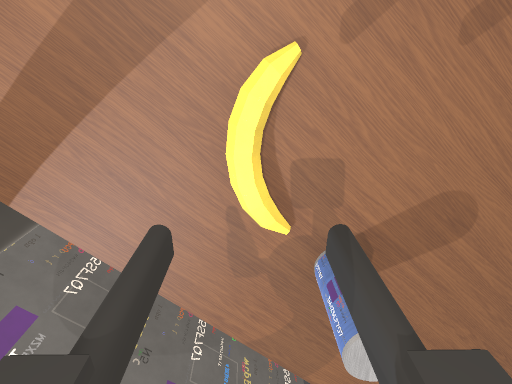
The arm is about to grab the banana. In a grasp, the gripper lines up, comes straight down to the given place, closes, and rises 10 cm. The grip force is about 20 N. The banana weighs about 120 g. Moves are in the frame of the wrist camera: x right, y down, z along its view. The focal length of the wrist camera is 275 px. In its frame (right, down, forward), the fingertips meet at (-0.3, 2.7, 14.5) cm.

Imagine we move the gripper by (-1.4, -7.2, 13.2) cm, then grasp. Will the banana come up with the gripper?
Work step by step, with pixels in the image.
Open fingertips: (198, 146) and (279, 147)
Their height above the table: 0.9 cm
Way in: clear.
The fingers overlap it by 2.0 cm from their tips.
Width at the pads: 3.5 cm
Once gripped, the pads press on it about 5° from head-on.
Weight: about 120 g
Center of mass: (255, 153), 1.2 cm horizontally from the middle of where it's gripped
The pads can hold that.
Answer: Yes

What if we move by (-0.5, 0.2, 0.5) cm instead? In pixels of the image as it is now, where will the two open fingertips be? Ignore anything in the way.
(167, 244) and (315, 243)

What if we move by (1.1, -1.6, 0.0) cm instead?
(194, 212) and (347, 212)

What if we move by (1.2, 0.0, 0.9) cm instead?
(200, 239) and (343, 238)

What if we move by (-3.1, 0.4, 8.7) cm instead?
(167, 228) and (263, 228)
